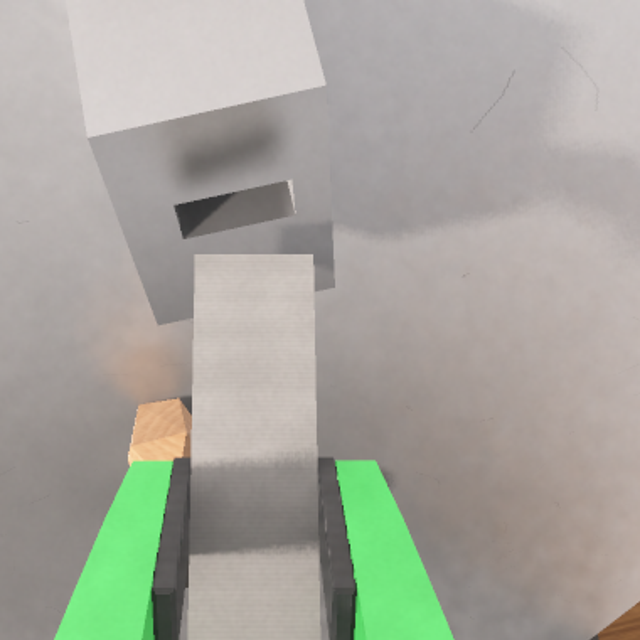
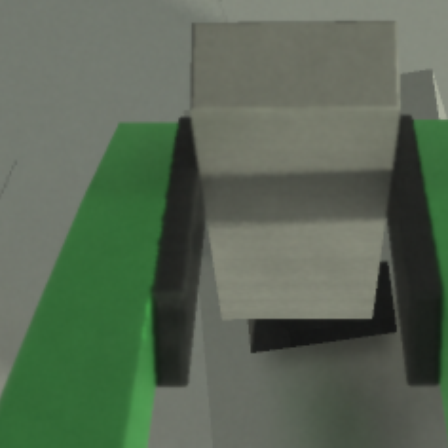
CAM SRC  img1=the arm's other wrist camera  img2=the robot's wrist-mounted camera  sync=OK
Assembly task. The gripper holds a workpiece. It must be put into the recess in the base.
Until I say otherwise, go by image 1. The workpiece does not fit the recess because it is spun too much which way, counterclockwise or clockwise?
clockwise
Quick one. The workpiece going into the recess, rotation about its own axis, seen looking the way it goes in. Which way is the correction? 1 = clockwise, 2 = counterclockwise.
2
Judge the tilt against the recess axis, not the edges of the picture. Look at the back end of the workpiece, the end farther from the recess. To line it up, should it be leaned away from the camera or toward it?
Toward it
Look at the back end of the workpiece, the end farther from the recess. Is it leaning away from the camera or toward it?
Away
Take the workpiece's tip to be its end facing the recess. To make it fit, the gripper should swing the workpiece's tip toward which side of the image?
Left
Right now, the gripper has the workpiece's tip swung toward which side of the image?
Right
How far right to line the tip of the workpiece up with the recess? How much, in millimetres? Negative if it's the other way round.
-0.7
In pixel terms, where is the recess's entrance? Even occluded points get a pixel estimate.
(236, 210)
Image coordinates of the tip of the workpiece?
(254, 267)
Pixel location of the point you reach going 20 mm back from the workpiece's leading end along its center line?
(254, 408)
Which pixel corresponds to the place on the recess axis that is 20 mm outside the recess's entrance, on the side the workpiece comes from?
(263, 338)
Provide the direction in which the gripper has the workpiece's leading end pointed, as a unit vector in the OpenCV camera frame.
[0.00, -0.96, 0.29]
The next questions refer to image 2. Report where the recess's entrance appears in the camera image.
(319, 306)
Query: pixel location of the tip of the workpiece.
(296, 285)
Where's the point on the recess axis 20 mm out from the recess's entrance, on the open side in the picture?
(283, 260)
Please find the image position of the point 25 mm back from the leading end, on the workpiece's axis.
(295, 196)
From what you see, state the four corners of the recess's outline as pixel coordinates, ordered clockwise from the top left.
(244, 282), (388, 260), (397, 332), (250, 353)
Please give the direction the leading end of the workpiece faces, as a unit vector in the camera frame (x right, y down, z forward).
[0.02, 0.39, 0.92]
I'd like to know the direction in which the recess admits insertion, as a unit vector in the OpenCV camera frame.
[0.20, 0.32, 0.93]
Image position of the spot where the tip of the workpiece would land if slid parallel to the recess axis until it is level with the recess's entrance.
(312, 305)
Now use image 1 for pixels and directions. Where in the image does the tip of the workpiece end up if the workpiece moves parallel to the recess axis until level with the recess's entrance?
(241, 210)
